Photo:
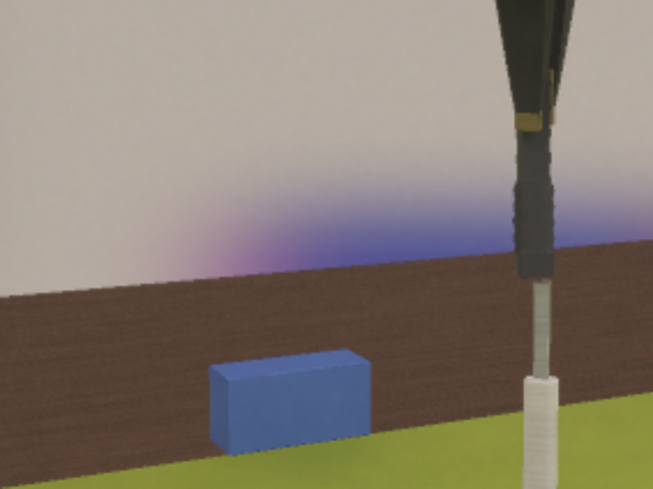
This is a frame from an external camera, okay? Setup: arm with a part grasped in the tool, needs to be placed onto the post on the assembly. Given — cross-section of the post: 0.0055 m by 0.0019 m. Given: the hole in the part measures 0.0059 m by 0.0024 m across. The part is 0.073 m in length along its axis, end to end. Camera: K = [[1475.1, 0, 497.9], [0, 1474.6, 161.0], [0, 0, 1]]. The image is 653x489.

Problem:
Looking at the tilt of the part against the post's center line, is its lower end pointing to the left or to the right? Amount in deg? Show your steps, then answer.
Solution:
Lower end at [534, 277]
30 mm back along its center line: [533, 191]
If it were straight, that would be at [535, 192]
The difference has a component of 1.5 px to the left
At about 2.85 px/mm, that's 1.5 / 2.85 = 0.5 mm
Its tail end leans asin(0.5 / 30) = 1° that way, so its lower end points to the right
Final answer: right, 1°

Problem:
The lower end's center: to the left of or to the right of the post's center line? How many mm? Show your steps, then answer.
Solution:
Lower end at [534, 277], post at [542, 280]
Gap along the axis ≈ 1.8 mm
Pushed straight on, it lands at [534, 281]
Its miss has a component of 8.6 px to the left
Scale that way ≈ 2.83 px/mm
Offset = 8.6 / 2.83 = 3.0 mm
Final answer: left, 3.0 mm

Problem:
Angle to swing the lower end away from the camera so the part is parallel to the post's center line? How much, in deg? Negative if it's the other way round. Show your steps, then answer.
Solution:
If it were straight, the part would be seen about 79° from end-on
It's seen about 89° from end-on
Its tail end leans 89 - 79 = 10° further from the camera, so its lower end points nearer to the camera
Final answer: +10
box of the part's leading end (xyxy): [514, 276, 554, 277]
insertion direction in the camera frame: [-0.01, 0.99, 0.12]
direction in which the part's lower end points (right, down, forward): [0.00, 1.00, -0.06]
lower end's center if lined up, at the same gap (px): [542, 275]
